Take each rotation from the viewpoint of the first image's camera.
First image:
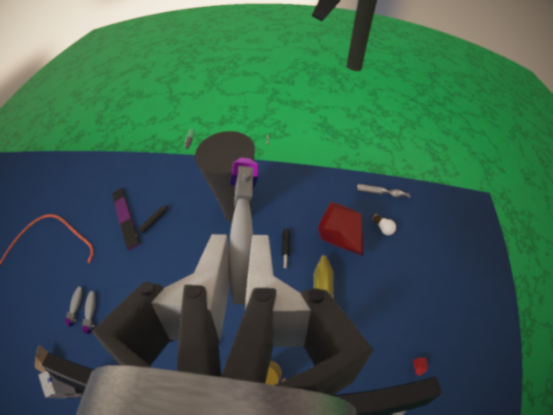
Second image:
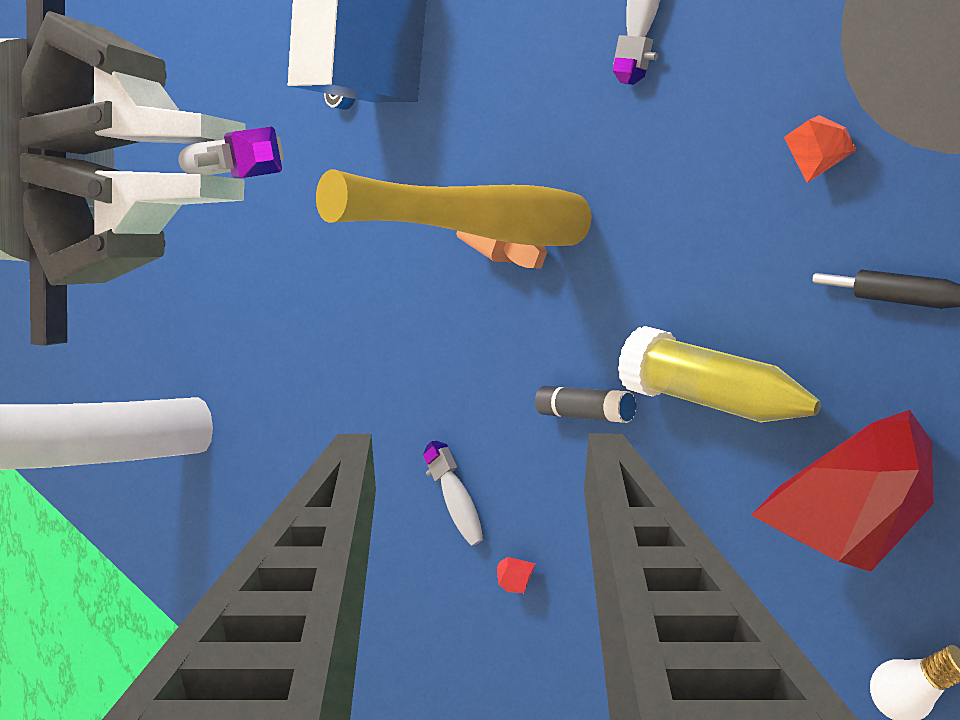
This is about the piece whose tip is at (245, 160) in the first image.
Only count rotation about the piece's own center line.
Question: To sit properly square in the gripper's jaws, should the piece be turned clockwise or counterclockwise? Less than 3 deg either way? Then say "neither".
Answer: counterclockwise
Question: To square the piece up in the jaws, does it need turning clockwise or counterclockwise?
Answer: counterclockwise
